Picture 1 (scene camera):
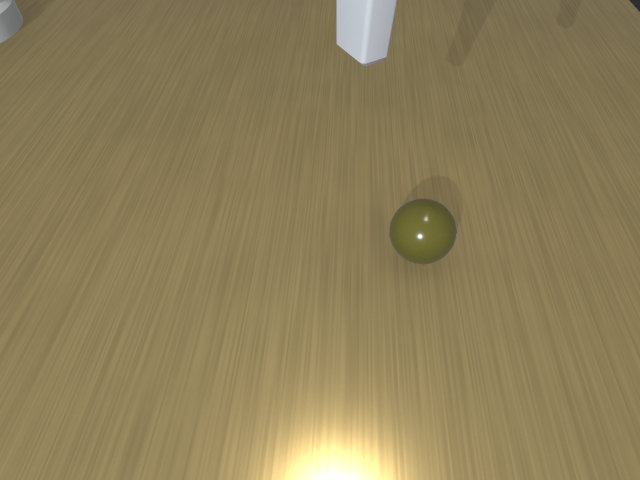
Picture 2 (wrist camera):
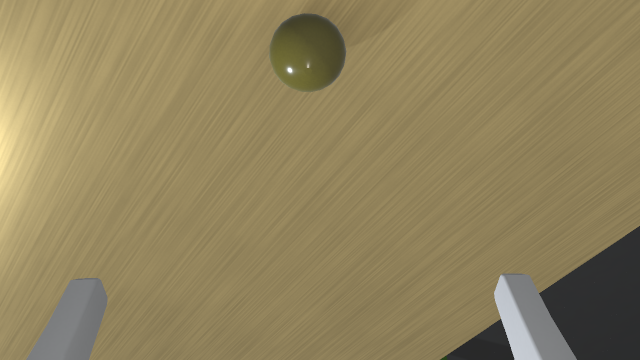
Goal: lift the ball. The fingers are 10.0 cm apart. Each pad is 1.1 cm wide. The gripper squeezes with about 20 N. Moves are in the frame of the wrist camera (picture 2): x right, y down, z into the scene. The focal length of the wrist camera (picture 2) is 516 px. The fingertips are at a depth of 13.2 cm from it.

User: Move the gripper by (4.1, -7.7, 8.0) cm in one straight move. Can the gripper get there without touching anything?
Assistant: No

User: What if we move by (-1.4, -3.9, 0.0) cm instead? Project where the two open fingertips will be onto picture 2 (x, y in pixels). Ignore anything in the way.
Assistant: (47, 134) and (442, 133)

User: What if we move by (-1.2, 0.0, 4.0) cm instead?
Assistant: (117, 263) and (420, 260)

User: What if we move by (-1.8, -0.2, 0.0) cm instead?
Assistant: (31, 282) and (426, 278)

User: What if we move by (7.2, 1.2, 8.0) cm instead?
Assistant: (362, 277) and (604, 274)

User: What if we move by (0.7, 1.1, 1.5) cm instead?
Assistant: (152, 317) and (504, 312)

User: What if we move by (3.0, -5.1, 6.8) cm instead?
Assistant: (257, 119) and (514, 119)

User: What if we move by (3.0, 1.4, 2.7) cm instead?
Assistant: (240, 318) and (565, 313)

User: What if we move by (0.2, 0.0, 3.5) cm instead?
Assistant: (155, 265) and (465, 262)
